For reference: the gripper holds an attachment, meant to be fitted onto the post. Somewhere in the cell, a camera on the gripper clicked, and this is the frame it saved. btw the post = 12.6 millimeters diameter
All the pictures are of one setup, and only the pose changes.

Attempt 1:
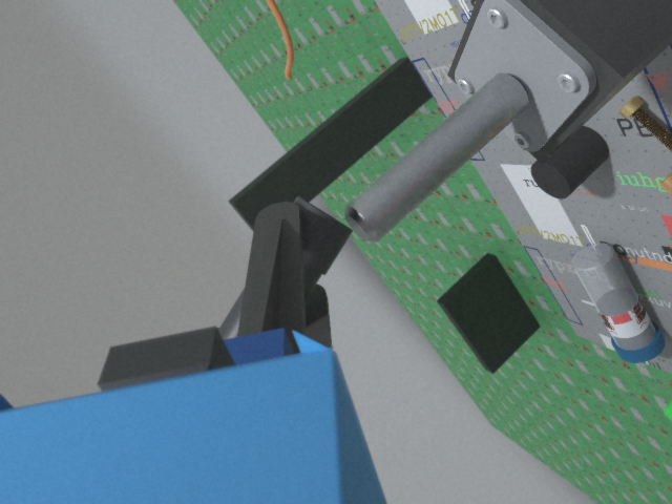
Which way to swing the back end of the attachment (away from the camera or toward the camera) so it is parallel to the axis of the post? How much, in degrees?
toward, 12°

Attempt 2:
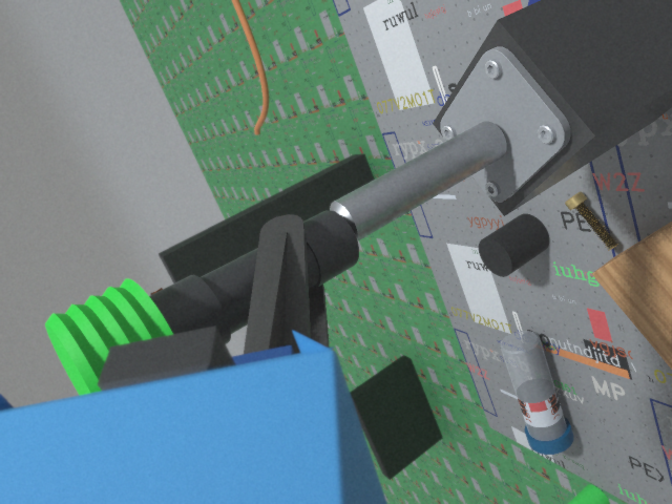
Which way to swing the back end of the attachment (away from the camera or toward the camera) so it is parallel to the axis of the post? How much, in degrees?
away, 10°

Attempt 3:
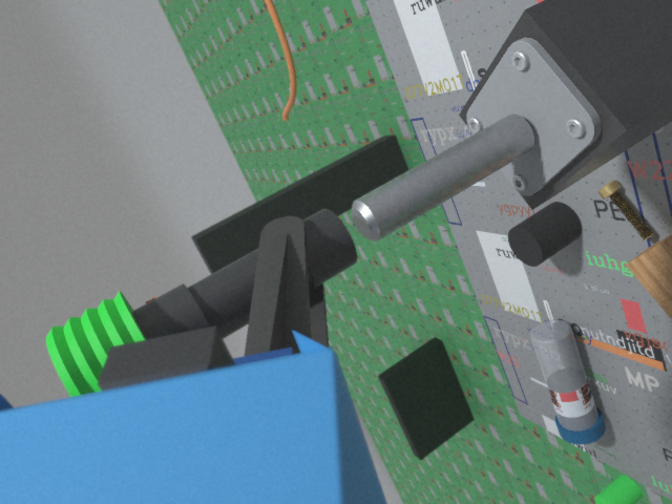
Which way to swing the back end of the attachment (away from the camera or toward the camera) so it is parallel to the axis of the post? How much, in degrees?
0°
